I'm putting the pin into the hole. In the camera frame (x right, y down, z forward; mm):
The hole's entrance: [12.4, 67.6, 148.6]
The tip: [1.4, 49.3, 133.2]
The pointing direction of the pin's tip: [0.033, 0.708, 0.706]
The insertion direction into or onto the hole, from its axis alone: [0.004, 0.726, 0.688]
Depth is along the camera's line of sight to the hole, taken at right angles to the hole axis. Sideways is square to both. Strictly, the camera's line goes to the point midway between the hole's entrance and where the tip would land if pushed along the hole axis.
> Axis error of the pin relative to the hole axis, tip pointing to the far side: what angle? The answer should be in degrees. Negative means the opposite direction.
1.6
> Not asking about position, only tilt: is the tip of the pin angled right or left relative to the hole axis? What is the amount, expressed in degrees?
right, 1.5 deg
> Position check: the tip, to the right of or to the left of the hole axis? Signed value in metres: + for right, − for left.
-0.0110
